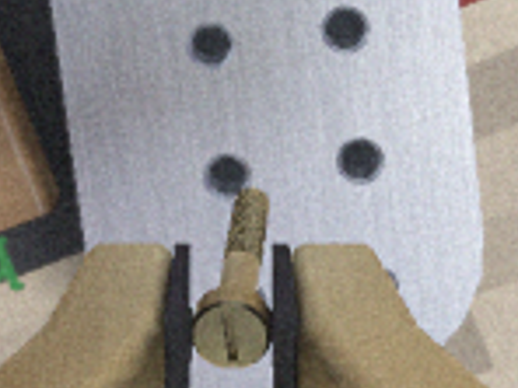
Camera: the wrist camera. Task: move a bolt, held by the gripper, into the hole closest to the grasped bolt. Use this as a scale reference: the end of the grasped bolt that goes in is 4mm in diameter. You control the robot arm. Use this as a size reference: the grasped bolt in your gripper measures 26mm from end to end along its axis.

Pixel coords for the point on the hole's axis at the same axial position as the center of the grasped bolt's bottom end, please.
(226, 233)
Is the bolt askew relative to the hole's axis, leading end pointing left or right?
Right
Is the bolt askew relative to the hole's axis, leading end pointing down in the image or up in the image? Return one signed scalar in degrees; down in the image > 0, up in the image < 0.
-14
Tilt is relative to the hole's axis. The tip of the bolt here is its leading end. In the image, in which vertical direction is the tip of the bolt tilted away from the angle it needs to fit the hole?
Up
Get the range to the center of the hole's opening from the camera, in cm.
20.3 cm
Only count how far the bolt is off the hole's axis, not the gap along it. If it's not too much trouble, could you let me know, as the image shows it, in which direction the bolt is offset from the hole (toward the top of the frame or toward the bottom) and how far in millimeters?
Toward the top of the frame, 3.4 mm
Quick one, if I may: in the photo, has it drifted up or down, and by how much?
Up, 3.4 mm
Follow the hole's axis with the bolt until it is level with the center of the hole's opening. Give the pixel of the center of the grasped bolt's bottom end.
(249, 149)
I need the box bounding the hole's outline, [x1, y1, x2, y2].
[207, 158, 247, 196]
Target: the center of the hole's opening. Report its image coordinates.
(227, 177)
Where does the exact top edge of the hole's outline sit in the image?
(227, 158)
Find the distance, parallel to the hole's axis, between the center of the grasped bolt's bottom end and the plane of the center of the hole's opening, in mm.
Unclear from nearly end-on: probably 13 to 35 mm. A side view would settle it.
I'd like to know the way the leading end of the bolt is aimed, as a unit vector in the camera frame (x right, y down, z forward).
[0.09, -0.38, 0.92]
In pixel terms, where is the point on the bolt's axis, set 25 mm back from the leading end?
(231, 331)
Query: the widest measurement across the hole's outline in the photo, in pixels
39 px
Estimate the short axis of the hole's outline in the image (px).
38 px
